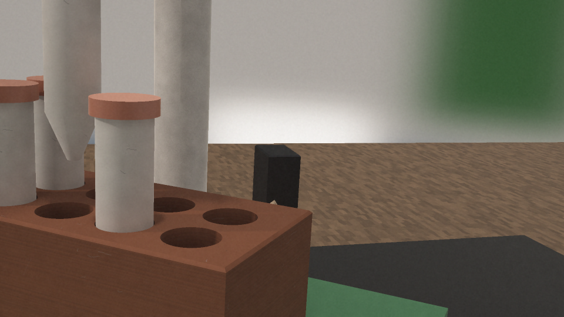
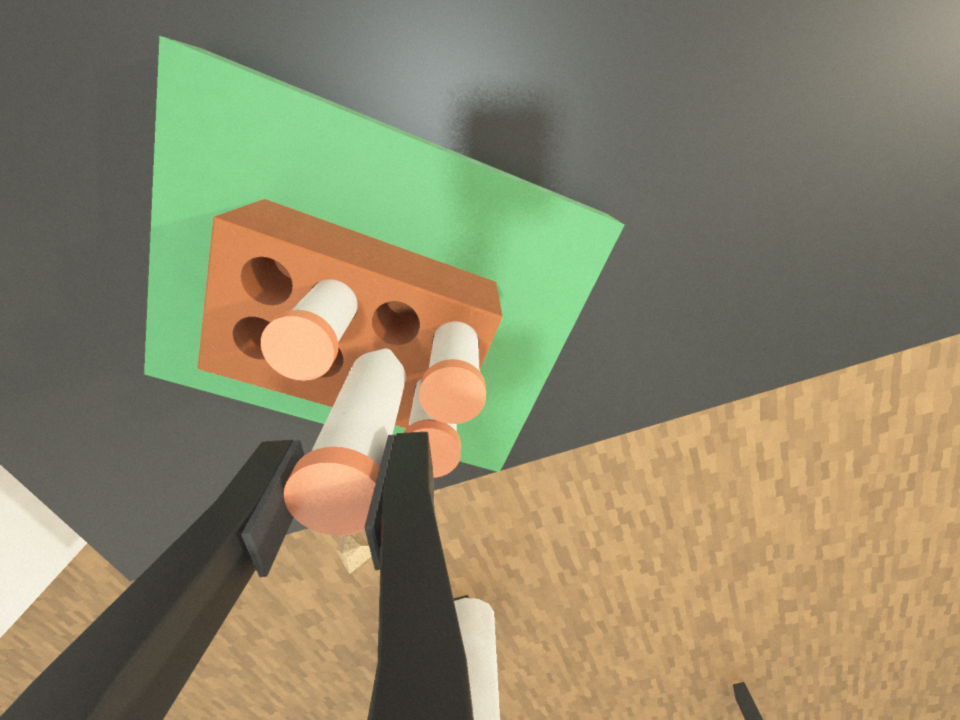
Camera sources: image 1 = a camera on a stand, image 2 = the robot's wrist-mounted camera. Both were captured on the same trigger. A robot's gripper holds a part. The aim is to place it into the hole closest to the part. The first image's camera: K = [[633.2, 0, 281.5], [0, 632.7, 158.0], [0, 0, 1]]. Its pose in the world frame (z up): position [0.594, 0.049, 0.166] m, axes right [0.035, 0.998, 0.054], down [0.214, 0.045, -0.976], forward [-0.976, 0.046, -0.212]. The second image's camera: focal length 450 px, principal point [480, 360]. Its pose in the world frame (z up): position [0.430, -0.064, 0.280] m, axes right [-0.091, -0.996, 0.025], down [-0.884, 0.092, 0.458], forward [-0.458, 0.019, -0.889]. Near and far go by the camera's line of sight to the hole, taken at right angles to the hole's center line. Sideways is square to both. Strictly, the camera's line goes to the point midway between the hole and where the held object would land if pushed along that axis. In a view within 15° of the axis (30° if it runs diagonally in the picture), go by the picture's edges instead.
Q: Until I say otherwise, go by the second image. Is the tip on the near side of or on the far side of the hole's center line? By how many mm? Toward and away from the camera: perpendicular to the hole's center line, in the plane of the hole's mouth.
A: 6.2 mm to the far side
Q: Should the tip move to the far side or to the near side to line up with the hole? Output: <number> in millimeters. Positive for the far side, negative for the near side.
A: -6.2
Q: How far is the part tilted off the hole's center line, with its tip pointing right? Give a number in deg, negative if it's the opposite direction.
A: 0.0
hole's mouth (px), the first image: [64, 210]
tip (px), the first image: [74, 159]
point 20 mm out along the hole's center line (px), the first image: [63, 160]
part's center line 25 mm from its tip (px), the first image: [73, 95]
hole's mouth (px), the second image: [395, 323]
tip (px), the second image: [386, 354]
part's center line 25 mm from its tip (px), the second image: [375, 383]
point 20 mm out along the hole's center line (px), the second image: [389, 342]
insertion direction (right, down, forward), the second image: [-0.03, -0.46, 0.89]
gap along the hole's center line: 19.2 mm
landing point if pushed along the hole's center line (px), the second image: [392, 335]
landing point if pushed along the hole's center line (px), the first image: [74, 206]
